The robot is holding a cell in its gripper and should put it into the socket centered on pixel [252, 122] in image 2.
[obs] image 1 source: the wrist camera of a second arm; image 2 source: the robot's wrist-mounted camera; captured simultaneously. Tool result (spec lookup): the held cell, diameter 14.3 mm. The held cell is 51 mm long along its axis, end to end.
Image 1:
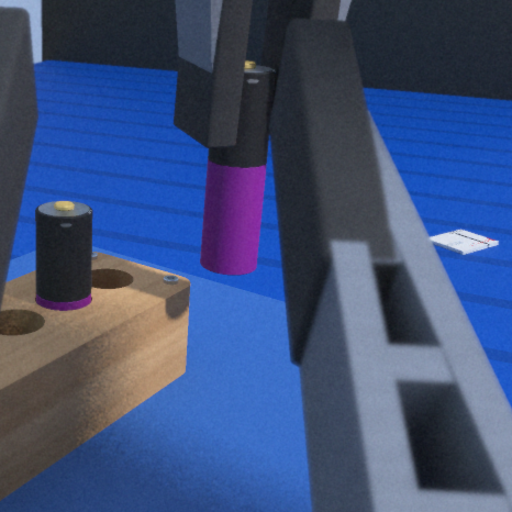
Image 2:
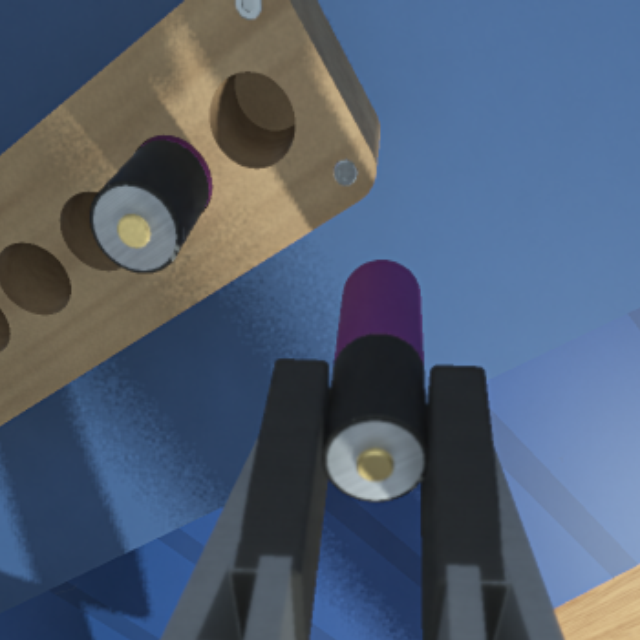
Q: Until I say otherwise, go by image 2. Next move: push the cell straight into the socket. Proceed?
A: No. Shift the cell 29.4 mm left and 18.1 mm closer to the camera. Then push it straight in.
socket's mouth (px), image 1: (106, 278)
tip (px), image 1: (228, 265)
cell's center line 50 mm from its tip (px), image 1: (245, 67)
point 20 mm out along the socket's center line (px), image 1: (108, 209)
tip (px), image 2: (381, 297)
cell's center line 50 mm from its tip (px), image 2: (375, 462)
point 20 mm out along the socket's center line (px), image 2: (231, 156)
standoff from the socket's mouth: 10.7 mm
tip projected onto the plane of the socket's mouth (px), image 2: (383, 273)
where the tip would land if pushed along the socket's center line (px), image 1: (225, 304)
